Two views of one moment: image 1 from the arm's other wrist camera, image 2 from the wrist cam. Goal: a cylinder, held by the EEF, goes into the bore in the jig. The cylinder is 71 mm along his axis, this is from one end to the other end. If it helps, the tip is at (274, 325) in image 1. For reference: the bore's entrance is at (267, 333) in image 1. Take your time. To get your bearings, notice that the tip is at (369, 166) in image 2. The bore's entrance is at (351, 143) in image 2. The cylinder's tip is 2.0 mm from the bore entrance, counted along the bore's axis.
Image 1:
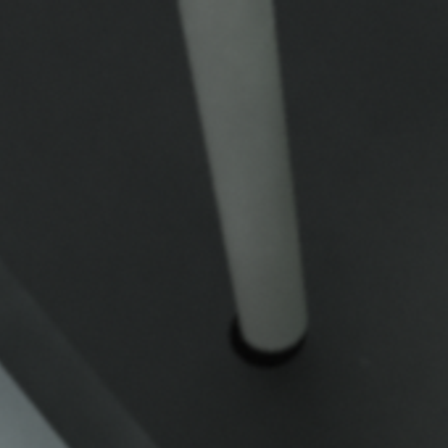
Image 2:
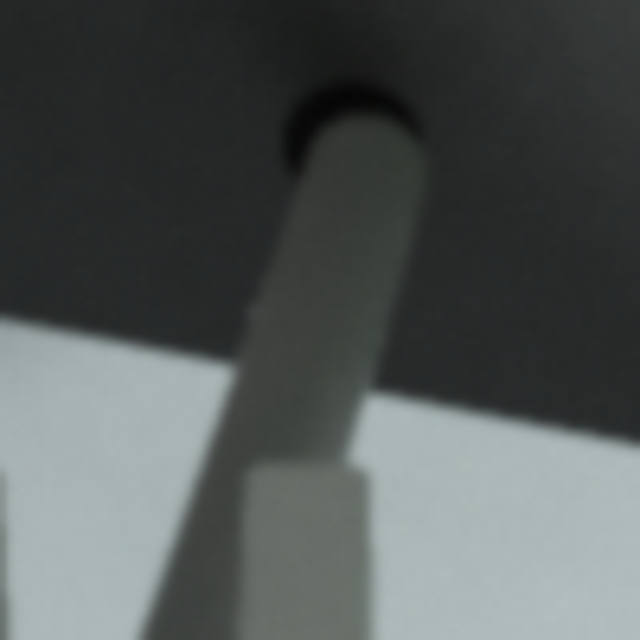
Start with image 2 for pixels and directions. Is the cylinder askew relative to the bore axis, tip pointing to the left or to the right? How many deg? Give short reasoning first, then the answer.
Tip at (369, 166)
30 mm back along its center line: (235, 586)
If it were straight, that would be at (378, 629)
The difference has a component of 141.7 px to the left
At about 30.66 px/mm, that's 141.7 / 30.66 = 4.6 mm
Its back end leans asin(4.6 / 30) = 9° that way, so its tip points to the right
Final answer: right, 9 deg

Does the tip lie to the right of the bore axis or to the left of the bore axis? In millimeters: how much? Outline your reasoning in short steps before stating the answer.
Tip at (369, 166), bore at (351, 143)
Gap along the axis ≈ 2.0 mm
Pushed straight in, it lands at (368, 143)
Its miss has a component of 17.1 px to the right
Scale that way ≈ 23.53 px/mm
Offset = 17.1 / 23.53 = 0.7 mm
Final answer: right, 0.7 mm

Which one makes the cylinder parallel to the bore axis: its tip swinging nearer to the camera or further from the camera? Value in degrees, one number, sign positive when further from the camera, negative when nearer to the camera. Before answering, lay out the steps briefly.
Tip at (369, 166)
30 mm back along its center line: (235, 586)
If it were straight, that would be at (378, 629)
The difference has a component of 37.0 px nearer to the camera
At about 24.01 px/mm, that's 37.0 / 24.01 = 1.5 mm
Its back end leans asin(1.5 / 30) = 3° that way, so its tip points further from the camera
Final answer: -3
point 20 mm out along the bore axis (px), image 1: (264, 167)
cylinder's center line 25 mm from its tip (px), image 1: (232, 49)
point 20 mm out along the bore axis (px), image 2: (354, 416)
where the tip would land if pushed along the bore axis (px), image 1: (274, 338)

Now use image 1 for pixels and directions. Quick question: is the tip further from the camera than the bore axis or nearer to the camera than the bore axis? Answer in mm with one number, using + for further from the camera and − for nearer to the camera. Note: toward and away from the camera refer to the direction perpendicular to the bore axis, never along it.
-0.5
